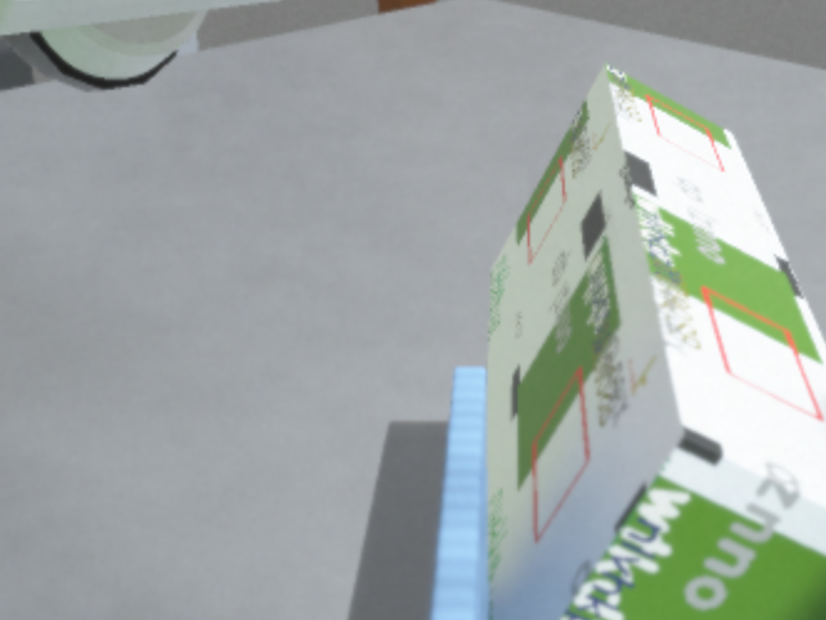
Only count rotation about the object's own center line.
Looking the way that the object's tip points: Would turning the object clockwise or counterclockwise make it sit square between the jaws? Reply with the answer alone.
Counterclockwise
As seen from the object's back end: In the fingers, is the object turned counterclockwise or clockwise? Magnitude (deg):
28 degrees clockwise
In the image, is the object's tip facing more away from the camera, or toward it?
Away
